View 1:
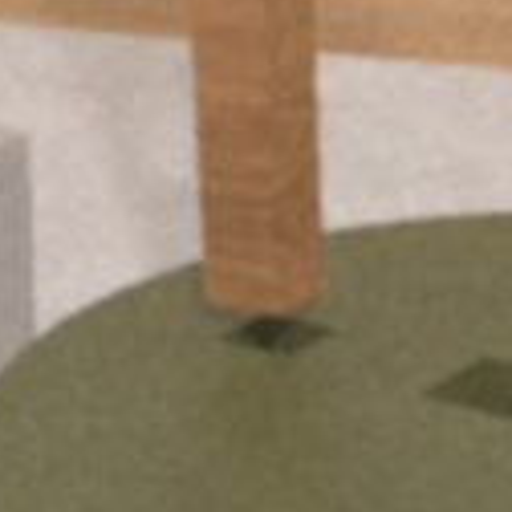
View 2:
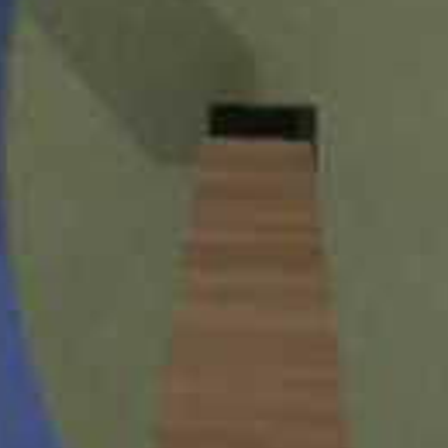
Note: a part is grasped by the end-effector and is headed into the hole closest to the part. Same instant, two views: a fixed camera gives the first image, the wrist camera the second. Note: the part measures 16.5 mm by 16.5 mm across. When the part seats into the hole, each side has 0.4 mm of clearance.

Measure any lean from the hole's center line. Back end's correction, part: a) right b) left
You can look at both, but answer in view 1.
a
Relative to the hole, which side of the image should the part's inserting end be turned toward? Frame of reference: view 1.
Left
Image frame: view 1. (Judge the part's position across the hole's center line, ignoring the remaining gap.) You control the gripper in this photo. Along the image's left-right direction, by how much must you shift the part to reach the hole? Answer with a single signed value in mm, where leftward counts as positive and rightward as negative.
-2 mm
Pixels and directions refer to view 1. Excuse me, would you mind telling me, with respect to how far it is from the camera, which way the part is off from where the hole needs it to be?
Too near the camera
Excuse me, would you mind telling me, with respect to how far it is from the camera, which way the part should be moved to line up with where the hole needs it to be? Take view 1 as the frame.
Farther from the camera
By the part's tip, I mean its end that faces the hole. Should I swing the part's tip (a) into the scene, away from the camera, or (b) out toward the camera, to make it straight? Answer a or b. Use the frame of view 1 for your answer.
a
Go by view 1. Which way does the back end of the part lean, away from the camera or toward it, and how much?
Away from the camera, 2 degrees.
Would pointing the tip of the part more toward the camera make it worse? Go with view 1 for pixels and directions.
Yes
